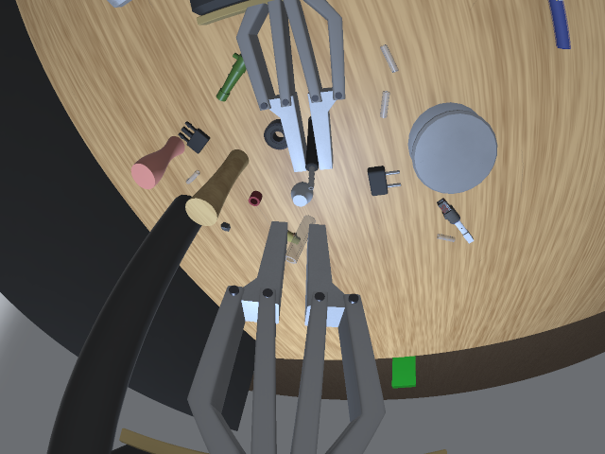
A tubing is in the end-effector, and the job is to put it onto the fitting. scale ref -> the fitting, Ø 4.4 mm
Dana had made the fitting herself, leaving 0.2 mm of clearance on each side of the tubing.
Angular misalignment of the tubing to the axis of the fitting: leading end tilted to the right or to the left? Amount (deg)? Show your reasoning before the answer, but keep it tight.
Leading end at (309,219)
30 mm back along its center line: (290,259)
If it were straight, that would be at (307,264)
The difference has a component of 17.7 px to the left
At about 1.75 px/mm, that's 17.7 / 1.75 = 10.1 mm
Its rear end leans asin(10.1 / 30) = 20° that way, so its leading end points to the right
So: 20 degrees right
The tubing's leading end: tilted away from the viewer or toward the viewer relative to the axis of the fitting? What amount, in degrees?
5 degrees away
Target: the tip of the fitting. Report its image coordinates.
(311,188)
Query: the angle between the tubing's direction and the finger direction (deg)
27
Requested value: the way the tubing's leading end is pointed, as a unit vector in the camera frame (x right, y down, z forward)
[0.39, -0.77, 0.51]
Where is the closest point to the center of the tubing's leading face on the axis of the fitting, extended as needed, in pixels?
(309,220)
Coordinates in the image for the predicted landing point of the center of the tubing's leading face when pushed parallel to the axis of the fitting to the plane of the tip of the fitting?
(311,187)
